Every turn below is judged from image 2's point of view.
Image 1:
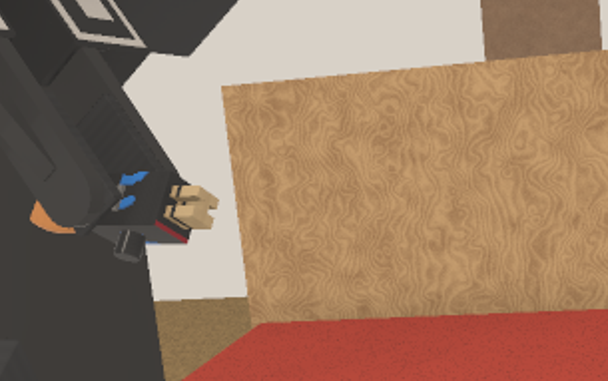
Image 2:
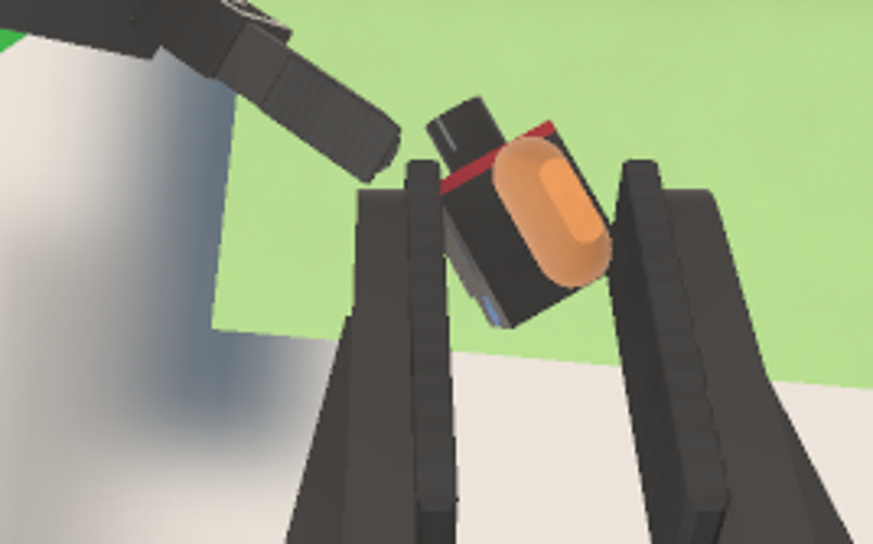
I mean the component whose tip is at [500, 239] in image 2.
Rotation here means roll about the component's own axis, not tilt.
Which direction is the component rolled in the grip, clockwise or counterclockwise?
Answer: Counterclockwise
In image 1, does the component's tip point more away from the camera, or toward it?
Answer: Toward
